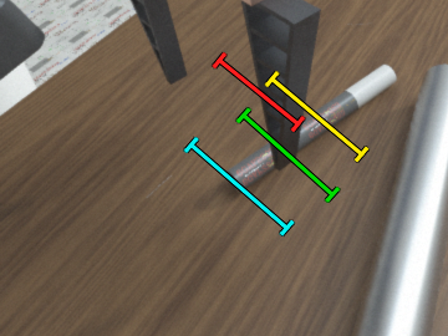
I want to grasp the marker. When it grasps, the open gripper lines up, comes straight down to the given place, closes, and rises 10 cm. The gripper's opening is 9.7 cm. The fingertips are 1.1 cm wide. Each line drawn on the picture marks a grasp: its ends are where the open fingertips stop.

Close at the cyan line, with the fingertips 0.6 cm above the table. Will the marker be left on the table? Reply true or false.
false
